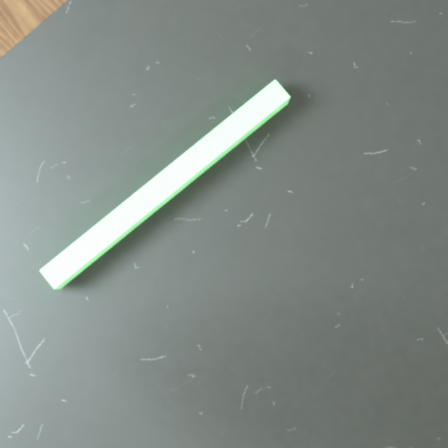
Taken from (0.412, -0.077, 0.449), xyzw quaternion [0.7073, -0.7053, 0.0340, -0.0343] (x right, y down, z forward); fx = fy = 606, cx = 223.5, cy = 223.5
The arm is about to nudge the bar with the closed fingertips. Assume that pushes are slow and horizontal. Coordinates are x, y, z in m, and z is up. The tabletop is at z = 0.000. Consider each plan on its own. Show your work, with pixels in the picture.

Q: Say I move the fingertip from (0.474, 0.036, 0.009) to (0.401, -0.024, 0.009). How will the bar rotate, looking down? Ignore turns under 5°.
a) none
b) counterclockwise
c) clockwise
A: Center of mass: (167, 184)
Path: (69, 197) to (150, 297)
Looking along the push, its line passes 0.061 m right of the center of mass.
Pushing on the right turns it counterclockwise.
Answer: b

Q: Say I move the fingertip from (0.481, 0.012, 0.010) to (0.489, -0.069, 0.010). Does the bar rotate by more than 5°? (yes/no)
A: Center of mass: (167, 184)
Path: (102, 188) to (212, 177)
Looking along the push, its line passes 0.001 m left of the center of mass.
That leaves almost no lever to turn it.
Answer: no

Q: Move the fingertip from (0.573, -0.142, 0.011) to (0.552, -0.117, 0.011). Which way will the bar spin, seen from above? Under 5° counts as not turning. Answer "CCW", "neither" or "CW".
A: Center of mass: (167, 184)
Path: (312, 66) to (278, 93)
The line of the push goes through the center of mass.
That leaves almost no lever to turn it.
Answer: neither
